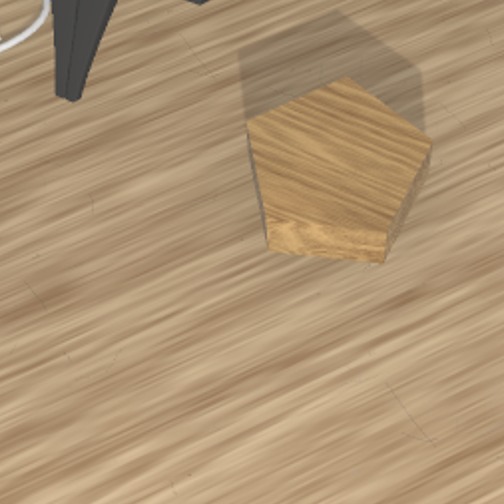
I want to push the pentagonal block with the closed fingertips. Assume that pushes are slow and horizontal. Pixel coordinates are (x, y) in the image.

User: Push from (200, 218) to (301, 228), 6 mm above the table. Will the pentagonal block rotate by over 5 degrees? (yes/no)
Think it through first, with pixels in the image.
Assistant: In the image, it goes mostly right.
The center of mass is at (335, 173). Projected to the push's height, it's at (335, 182).
The push's line passes below the center of mass.
Pushing right, below the center of mass, turns it counterclockwise.
Answer: yes
